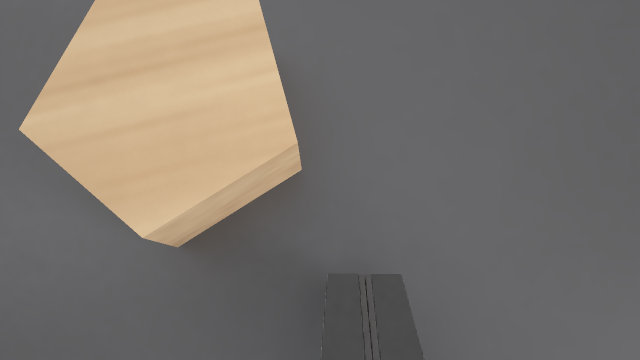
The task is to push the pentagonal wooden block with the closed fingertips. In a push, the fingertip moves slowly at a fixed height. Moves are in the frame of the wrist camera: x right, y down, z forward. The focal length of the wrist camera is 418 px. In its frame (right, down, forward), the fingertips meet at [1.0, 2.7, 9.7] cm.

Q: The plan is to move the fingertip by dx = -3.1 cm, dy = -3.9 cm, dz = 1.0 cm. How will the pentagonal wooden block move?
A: It slides, and turns counterclockwise by about 10° (seen from above).

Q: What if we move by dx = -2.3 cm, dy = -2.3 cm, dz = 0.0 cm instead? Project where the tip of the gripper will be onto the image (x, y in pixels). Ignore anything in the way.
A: [263, 198]

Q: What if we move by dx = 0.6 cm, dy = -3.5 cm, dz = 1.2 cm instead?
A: [379, 148]
